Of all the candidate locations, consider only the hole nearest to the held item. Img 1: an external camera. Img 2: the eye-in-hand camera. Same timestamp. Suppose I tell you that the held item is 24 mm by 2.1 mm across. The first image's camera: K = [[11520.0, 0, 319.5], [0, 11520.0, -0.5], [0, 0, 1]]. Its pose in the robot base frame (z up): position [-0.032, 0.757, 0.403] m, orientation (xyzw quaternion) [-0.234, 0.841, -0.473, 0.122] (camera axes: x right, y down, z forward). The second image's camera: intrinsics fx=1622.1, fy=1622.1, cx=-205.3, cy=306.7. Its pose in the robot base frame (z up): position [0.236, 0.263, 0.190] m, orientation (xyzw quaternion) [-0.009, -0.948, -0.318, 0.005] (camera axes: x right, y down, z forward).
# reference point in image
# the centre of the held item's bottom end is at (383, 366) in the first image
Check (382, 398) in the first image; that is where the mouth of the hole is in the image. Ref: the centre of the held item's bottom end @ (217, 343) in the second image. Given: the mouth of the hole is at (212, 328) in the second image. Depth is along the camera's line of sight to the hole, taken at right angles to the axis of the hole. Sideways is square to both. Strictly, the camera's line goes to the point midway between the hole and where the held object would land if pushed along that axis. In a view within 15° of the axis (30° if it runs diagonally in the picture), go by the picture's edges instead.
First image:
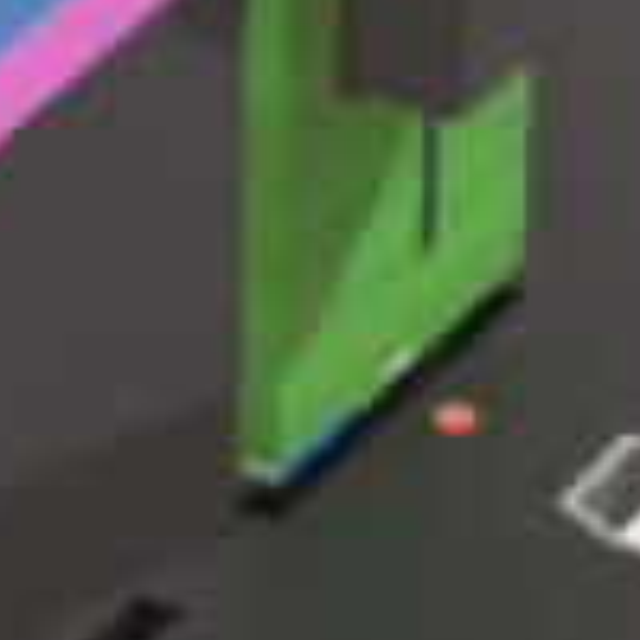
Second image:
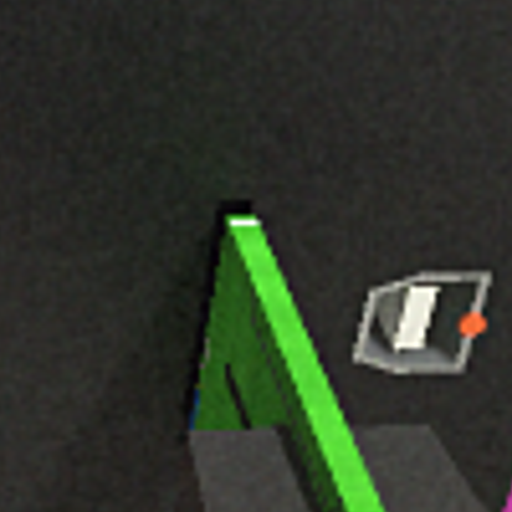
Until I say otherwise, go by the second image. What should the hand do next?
It's lined up and straight, so slide it straight in.

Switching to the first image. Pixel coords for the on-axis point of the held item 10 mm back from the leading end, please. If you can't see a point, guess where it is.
(387, 195)

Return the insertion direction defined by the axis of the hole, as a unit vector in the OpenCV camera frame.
[-0.02, 0.85, 0.52]

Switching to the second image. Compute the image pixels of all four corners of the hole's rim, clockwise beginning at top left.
(217, 199), (253, 199), (207, 443), (176, 443)

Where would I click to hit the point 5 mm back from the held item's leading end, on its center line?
(232, 383)

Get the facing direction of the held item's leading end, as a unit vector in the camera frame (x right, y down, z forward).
[-0.02, -0.60, 0.80]

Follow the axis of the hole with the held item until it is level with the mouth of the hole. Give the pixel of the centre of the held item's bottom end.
(212, 328)

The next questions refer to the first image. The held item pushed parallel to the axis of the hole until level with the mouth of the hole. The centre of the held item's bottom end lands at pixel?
(382, 398)
